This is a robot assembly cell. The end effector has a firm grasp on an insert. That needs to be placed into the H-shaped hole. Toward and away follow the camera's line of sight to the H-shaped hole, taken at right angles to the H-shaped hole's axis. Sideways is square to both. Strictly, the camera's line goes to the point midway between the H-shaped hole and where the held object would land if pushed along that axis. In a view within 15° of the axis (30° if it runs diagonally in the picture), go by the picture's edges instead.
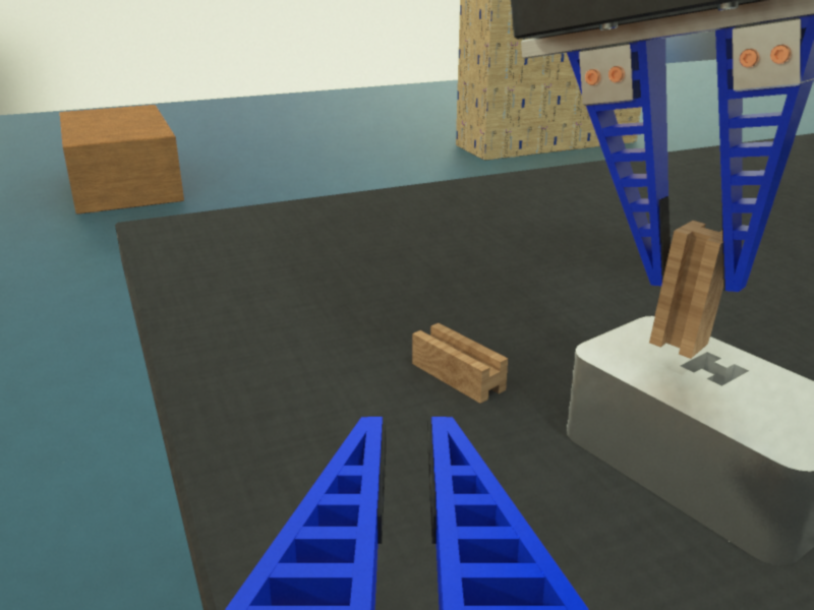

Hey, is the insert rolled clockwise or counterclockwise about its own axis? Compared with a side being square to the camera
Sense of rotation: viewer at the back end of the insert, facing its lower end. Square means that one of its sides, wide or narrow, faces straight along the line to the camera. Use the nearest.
Clockwise
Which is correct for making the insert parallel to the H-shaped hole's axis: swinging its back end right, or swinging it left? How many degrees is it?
Left, 3 degrees
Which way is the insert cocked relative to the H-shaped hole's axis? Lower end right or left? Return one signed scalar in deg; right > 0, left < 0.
-3
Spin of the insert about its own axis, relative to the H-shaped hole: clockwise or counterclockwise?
Counterclockwise
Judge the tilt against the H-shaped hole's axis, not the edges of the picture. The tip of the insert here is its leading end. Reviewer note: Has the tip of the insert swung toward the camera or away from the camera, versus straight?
The tip has swung 2° toward the camera.
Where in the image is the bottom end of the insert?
(678, 343)
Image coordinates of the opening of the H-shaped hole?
(714, 368)
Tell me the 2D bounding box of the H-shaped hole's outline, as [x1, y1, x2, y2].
[680, 353, 748, 384]
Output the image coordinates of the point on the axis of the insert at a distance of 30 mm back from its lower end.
(698, 261)
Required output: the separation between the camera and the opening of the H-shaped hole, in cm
27.7 cm
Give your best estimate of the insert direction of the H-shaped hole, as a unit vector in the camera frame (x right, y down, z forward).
[0.00, 0.90, 0.44]
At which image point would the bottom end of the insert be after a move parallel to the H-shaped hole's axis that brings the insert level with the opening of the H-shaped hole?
(675, 361)
